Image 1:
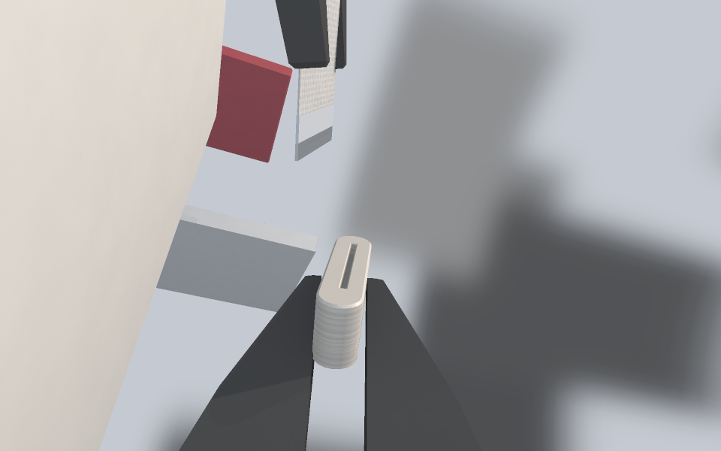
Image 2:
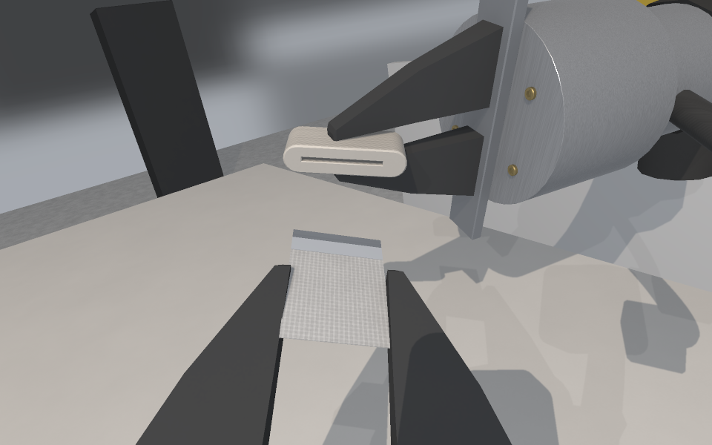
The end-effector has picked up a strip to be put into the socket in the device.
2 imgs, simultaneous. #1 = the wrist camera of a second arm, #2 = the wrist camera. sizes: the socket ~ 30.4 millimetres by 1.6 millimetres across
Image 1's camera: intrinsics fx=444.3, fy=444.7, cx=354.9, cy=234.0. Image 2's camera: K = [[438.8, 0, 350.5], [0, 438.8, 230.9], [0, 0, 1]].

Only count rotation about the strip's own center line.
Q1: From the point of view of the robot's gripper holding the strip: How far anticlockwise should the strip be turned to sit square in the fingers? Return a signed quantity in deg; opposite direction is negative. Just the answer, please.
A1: 7.1
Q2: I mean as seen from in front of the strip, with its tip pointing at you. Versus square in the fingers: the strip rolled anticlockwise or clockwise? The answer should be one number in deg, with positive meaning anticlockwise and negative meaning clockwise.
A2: 7.1
